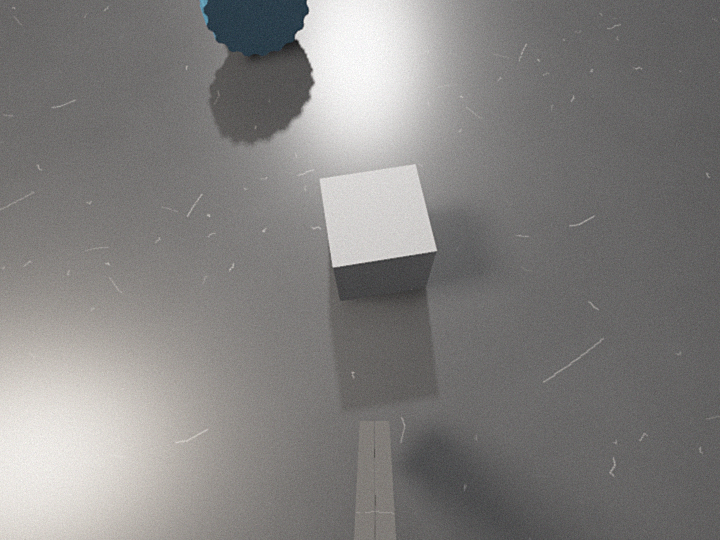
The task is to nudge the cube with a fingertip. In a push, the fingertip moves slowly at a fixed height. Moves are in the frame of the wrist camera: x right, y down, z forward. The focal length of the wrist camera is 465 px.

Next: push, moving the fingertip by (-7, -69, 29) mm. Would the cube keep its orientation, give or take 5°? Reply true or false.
false
